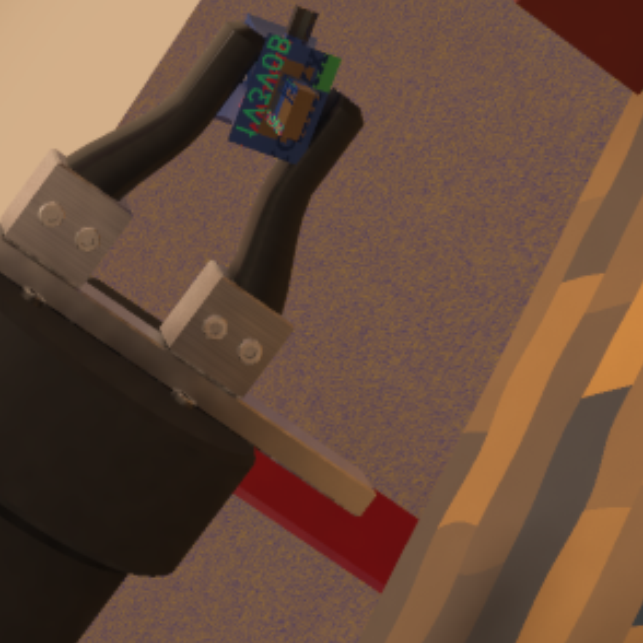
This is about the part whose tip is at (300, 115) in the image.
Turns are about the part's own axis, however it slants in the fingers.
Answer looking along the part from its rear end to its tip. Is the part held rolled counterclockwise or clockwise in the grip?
clockwise
